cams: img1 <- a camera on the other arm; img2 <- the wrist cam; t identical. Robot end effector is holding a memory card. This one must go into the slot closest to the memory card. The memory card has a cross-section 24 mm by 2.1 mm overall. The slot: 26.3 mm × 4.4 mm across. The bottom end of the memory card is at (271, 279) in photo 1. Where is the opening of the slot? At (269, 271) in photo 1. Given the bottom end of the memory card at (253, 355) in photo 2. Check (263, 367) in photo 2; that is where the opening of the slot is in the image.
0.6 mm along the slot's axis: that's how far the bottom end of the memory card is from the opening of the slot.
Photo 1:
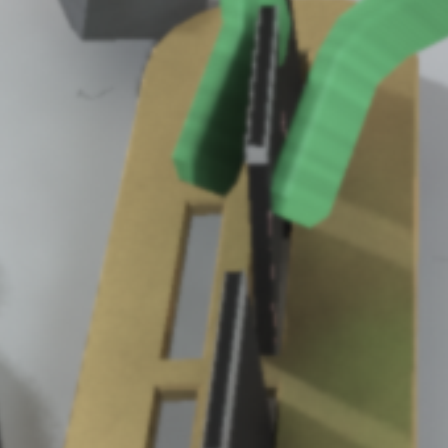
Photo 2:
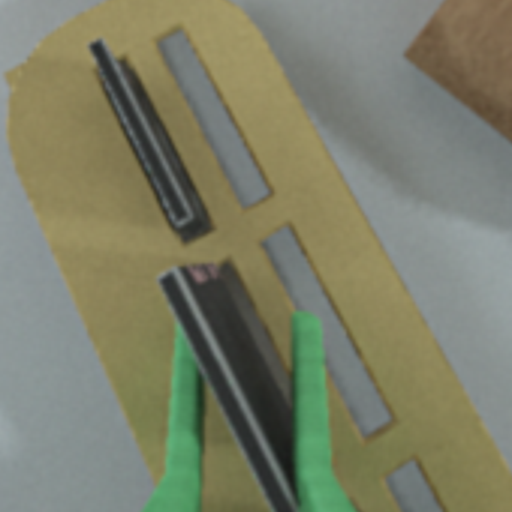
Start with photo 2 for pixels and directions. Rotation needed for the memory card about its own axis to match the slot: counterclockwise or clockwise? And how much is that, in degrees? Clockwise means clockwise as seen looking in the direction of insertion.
Clockwise, 1°
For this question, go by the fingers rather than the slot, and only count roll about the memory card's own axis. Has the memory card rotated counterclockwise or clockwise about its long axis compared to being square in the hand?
Counterclockwise
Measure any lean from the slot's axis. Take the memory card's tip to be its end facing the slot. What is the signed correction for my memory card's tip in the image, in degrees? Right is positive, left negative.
-5°
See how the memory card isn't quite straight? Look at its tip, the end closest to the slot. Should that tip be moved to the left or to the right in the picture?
Left
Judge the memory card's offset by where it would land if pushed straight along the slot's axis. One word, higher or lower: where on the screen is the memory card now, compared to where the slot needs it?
higher
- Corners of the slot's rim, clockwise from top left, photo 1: (260, 199), (294, 197), (280, 352), (242, 353)
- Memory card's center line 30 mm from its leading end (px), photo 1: (263, 86)
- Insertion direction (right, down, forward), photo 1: [0.07, 0.76, 0.65]
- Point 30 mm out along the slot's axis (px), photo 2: (267, 397)
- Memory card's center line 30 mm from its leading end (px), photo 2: (226, 388)
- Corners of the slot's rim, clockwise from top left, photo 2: (199, 277), (228, 260), (331, 462), (300, 482)
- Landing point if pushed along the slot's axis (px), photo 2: (253, 354)
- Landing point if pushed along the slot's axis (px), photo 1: (272, 282)
